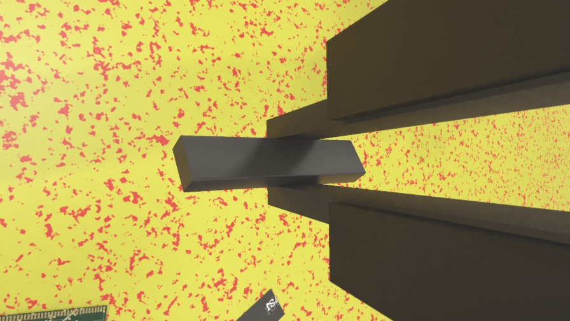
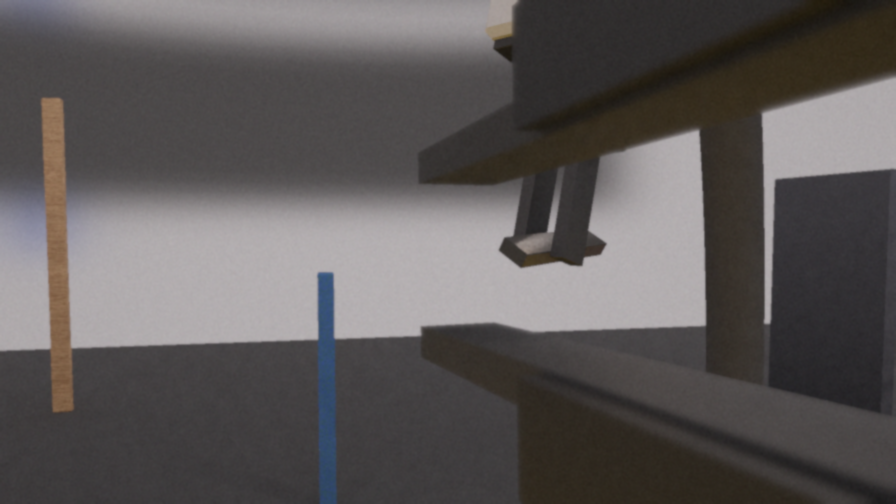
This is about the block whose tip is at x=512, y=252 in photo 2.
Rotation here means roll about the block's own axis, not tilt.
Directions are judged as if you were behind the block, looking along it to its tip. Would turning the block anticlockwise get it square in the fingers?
no
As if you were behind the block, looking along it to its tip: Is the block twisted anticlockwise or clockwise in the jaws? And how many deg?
31° anticlockwise
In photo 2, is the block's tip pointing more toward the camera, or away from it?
toward
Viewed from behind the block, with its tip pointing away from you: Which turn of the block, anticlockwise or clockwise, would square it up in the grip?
clockwise
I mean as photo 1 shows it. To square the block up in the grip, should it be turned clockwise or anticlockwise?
clockwise
